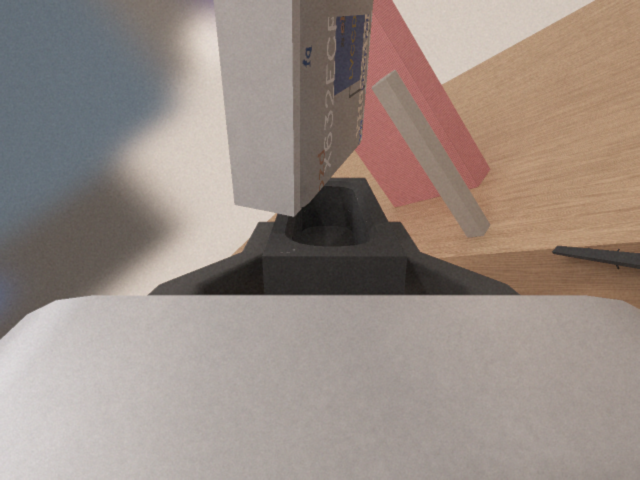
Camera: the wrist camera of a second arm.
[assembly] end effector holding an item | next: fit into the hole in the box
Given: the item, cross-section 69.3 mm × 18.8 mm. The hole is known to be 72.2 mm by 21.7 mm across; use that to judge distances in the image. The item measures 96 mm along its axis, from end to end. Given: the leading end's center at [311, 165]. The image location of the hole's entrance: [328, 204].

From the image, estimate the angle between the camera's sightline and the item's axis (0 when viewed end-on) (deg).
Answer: 69.2°
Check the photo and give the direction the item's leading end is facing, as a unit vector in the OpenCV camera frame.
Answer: [-0.03, 0.85, 0.53]
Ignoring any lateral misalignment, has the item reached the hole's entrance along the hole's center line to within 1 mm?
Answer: no
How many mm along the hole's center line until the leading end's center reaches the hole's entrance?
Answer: 13.7 mm
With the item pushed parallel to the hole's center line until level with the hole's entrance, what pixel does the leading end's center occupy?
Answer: [311, 205]
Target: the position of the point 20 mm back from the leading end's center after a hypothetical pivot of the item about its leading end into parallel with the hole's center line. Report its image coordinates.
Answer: [311, 100]
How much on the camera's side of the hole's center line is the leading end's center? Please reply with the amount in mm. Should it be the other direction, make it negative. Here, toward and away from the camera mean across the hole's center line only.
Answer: 1.2
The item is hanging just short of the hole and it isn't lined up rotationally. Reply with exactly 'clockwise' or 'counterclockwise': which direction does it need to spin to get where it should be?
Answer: counterclockwise
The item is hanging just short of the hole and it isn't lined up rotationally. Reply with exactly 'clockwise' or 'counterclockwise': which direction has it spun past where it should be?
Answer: clockwise
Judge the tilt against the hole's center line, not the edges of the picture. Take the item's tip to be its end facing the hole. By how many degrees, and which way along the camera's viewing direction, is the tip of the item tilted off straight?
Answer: 10.7° away from the camera
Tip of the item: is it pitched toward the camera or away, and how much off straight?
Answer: Away, 10.7°
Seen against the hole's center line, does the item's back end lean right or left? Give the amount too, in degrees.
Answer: right, 1.5°
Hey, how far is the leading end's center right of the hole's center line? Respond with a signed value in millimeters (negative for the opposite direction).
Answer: -5.8
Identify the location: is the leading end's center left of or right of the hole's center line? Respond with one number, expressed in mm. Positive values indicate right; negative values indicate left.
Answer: -5.8
